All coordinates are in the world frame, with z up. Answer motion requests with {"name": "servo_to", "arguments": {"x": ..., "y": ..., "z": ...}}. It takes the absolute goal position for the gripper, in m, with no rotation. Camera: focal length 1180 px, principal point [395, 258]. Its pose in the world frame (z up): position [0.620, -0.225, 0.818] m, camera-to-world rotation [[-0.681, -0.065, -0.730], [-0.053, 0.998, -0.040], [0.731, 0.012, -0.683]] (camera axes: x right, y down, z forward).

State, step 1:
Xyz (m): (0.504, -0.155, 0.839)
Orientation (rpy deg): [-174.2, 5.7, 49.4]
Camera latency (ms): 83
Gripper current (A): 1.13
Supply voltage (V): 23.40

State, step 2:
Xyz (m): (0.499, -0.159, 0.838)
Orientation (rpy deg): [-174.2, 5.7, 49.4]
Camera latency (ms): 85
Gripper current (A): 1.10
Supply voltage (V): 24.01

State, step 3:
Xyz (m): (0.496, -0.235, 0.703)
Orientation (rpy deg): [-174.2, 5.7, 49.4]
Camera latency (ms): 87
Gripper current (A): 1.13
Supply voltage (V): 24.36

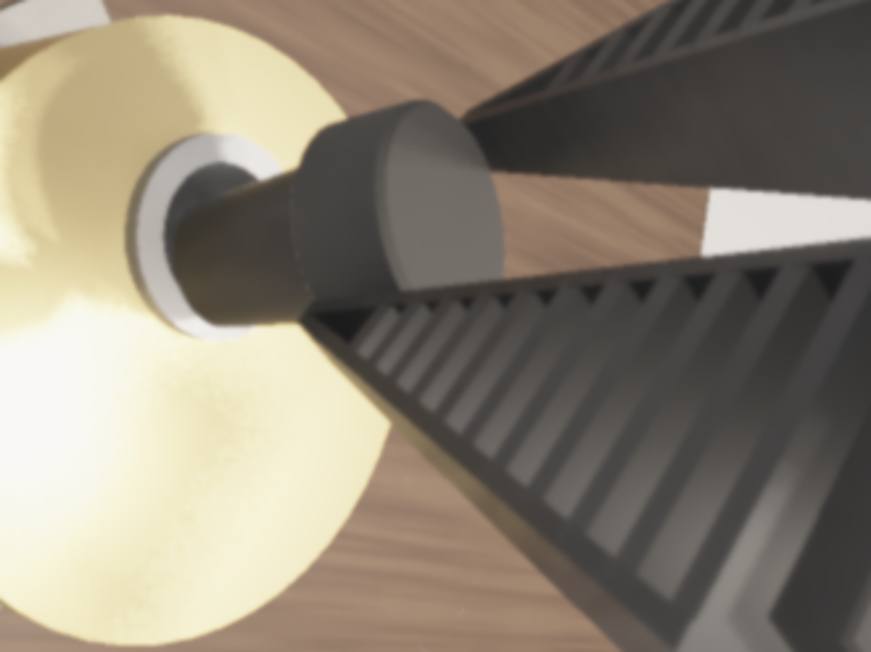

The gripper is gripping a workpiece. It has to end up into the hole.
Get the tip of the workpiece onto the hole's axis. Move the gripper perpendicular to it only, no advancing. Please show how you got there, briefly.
Now at (0.496, -0.235, 0.703)
Move by (-0.006, -0.005, 0.000)
x: 0.496 - 0.006 = 0.490
y: -0.235 - 0.005 = -0.240
z: 0.703 + 0.000 = 0.703
Final answer: {"name": "servo_to", "arguments": {"x": 0.490, "y": -0.240, "z": 0.703}}
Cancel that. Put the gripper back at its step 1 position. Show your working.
Now at (0.496, -0.235, 0.703)
Move by (0.008, 0.080, 0.136)
x: 0.496 + 0.008 = 0.504
y: -0.235 + 0.080 = -0.155
z: 0.703 + 0.136 = 0.839
Final answer: {"name": "servo_to", "arguments": {"x": 0.504, "y": -0.155, "z": 0.839}}
